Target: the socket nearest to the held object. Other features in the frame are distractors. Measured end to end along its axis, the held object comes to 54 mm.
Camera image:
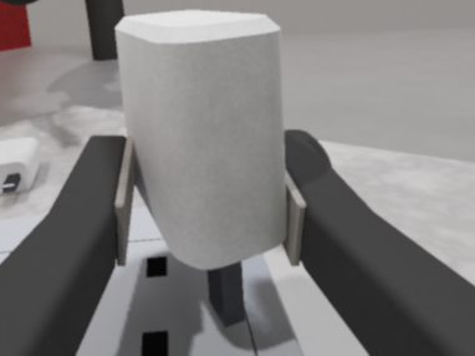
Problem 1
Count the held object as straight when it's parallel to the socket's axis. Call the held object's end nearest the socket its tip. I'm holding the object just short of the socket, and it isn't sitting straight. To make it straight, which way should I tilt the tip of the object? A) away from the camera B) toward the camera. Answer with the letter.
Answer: B

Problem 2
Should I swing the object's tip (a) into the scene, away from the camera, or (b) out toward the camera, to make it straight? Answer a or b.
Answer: b

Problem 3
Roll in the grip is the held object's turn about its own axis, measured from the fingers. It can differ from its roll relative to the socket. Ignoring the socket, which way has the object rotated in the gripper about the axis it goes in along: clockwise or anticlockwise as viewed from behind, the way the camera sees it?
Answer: anticlockwise

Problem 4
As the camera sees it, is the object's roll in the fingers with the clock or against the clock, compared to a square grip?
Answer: against the clock

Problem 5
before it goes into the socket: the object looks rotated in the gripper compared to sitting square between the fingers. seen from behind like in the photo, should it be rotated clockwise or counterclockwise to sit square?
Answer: clockwise

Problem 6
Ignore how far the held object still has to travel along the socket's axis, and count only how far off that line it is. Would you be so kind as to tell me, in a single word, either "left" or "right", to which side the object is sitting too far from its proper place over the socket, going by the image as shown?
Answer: right

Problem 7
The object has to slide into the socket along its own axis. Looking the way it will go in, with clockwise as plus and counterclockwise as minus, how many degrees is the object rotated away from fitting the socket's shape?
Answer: -18°

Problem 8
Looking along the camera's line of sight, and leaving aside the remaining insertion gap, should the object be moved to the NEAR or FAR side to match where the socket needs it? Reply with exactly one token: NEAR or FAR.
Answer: NEAR

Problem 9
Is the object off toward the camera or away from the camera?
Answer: away from the camera
